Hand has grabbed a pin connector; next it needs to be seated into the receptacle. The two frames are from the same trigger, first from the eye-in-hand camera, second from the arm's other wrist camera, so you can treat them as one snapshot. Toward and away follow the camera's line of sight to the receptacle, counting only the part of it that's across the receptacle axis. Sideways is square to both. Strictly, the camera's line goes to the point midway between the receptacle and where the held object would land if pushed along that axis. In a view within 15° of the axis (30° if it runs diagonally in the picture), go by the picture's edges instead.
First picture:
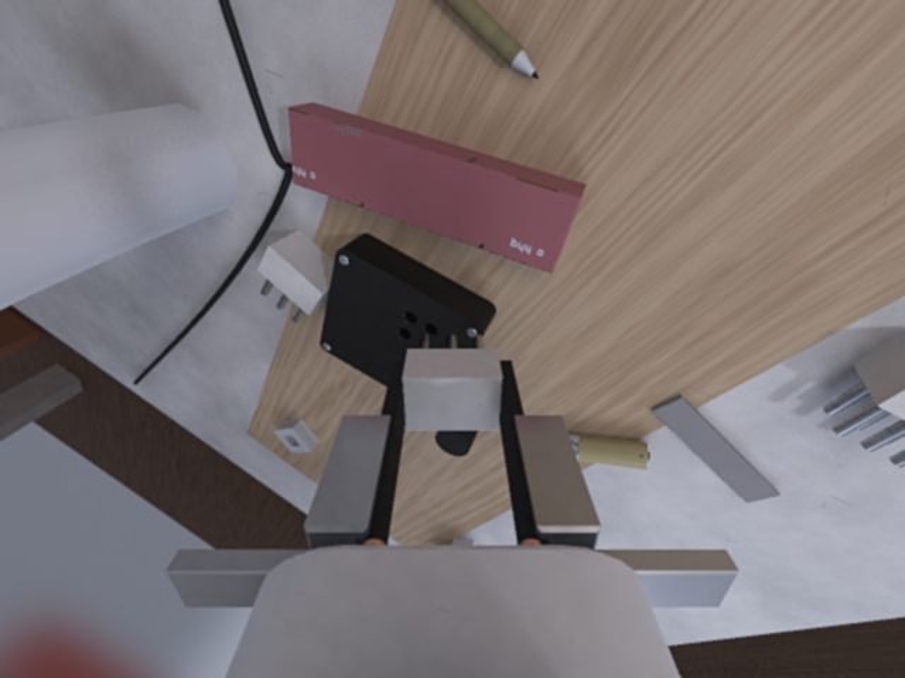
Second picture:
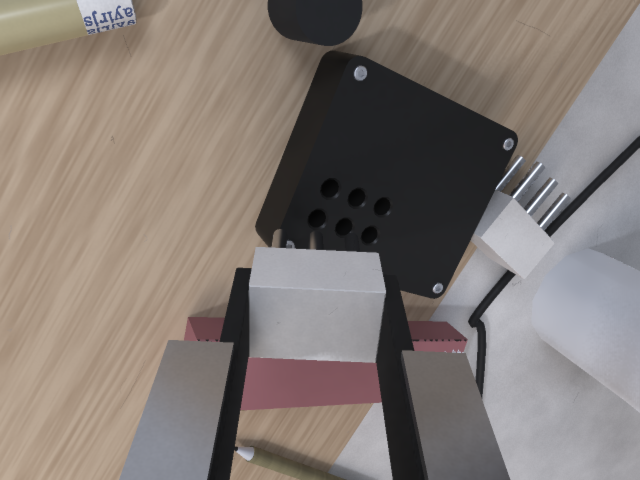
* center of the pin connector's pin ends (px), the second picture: [314, 252]
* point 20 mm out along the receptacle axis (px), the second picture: [376, 232]
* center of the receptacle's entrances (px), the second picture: [351, 213]
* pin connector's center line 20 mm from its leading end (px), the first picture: [452, 374]
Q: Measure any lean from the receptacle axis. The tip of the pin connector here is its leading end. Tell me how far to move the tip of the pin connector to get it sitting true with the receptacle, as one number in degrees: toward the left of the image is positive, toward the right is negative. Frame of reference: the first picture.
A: -15°
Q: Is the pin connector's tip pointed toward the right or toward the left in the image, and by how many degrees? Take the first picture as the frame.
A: Toward the left, 15°
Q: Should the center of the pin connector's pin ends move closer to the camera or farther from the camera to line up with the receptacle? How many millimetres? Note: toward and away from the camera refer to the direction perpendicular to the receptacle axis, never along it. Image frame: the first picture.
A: 16.4 mm farther
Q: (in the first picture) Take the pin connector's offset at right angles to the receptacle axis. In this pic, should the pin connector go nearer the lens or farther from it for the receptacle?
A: Farther
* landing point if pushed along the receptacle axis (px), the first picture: [463, 334]
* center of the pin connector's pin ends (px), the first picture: [452, 350]
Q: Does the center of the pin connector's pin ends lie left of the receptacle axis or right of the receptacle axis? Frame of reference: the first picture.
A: right
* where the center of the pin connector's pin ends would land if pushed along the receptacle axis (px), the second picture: [300, 237]
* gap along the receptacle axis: 14.1 mm
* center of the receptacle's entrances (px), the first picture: [426, 337]
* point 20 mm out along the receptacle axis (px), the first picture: [409, 360]
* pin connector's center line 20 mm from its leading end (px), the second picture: [314, 284]
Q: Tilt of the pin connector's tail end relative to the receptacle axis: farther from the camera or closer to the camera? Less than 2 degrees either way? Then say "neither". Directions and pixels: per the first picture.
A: closer
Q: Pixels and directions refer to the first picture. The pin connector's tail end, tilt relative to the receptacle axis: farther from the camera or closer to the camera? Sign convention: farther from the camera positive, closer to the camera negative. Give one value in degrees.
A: -17
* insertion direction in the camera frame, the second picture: [-0.38, -0.37, 0.85]
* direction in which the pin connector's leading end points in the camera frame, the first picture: [0.00, -0.49, 0.87]
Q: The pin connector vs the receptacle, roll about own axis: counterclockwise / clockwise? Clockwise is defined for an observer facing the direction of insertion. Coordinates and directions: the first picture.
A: counterclockwise
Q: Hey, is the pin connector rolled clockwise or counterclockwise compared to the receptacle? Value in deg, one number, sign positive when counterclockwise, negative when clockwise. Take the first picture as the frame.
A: 22
